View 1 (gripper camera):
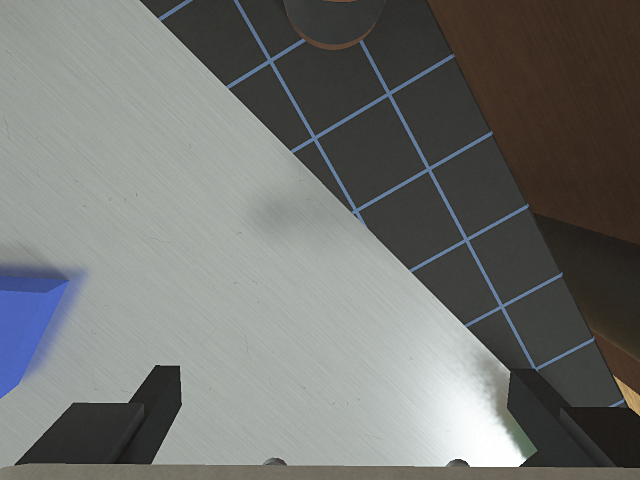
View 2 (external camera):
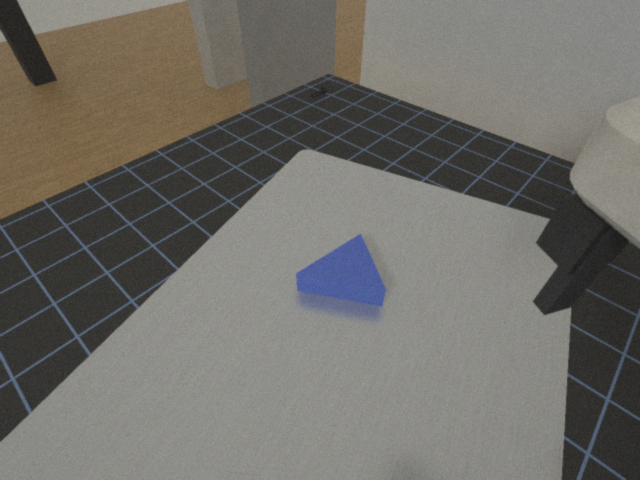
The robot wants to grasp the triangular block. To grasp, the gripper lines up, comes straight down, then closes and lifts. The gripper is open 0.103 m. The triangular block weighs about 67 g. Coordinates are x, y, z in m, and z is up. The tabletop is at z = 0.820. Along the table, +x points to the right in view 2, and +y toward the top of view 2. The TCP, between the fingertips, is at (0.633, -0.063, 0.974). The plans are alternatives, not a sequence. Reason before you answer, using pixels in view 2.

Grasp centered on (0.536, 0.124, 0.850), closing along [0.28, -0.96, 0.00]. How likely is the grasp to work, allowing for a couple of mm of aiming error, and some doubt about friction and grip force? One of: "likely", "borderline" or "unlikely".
Open fingertips: (326, 225) and (362, 306)
Their height above the table: 0.030 m
Way in: clear.
Between the pads: nothing. They close 0.003 m short of it.
Answer: unlikely

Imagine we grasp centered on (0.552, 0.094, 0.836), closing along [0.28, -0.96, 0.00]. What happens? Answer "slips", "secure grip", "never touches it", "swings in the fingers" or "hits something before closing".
Open fingertips: (342, 256) and (383, 346)
Their height above the table: 0.016 m
Way in: a finger hits the triangular block at (347, 246).
Answer: hits something before closing
